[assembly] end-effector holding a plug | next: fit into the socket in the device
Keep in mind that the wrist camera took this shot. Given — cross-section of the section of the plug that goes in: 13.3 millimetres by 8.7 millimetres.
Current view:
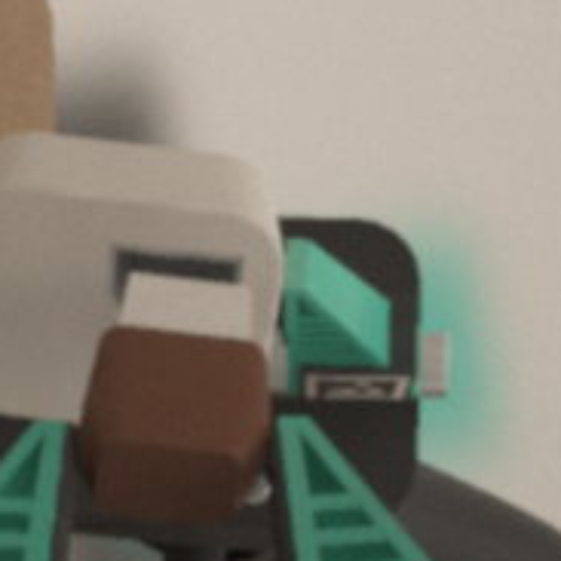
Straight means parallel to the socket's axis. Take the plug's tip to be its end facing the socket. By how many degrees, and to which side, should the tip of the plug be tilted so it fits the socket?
2.2° to the left
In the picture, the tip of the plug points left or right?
right
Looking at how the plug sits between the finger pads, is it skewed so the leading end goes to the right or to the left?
right
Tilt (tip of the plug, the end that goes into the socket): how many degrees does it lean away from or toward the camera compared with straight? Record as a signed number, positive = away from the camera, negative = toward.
1.8°
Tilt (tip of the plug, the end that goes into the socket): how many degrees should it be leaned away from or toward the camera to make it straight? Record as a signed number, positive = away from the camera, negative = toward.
-1.8°
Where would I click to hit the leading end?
(185, 313)
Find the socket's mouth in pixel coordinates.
(172, 290)
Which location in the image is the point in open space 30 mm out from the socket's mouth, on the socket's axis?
(165, 445)
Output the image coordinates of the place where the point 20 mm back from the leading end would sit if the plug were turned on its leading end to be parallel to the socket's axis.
(183, 413)
